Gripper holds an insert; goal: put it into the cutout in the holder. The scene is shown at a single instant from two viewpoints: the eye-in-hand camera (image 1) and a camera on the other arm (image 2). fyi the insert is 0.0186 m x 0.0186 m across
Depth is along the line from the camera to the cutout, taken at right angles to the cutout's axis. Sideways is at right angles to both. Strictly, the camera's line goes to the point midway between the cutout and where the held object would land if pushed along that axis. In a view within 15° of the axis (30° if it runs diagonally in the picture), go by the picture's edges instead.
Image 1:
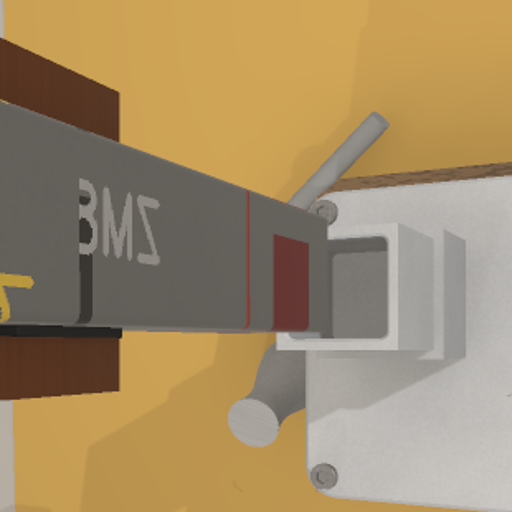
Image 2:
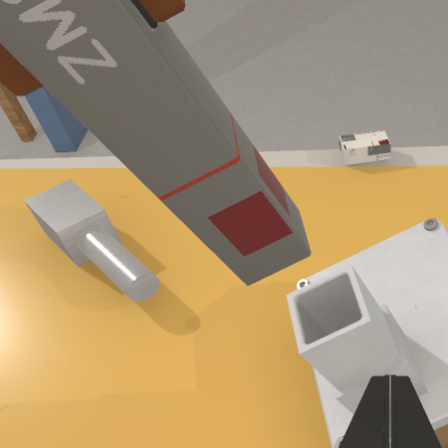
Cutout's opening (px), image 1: [335, 288]
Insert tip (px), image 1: [272, 276]
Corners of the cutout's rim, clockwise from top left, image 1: [286, 241], [386, 235], [386, 338], [287, 339]
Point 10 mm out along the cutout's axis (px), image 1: [318, 285]
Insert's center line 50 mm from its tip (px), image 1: [118, 251]
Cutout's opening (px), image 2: [326, 307]
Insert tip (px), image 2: [273, 245]
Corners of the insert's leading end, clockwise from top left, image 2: [238, 237], [298, 207], [312, 255], [246, 287]
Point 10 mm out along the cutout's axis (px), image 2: [312, 290]
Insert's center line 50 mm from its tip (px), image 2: [137, 83]
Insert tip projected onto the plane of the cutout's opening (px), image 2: [325, 308]
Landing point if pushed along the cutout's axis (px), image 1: [333, 287]
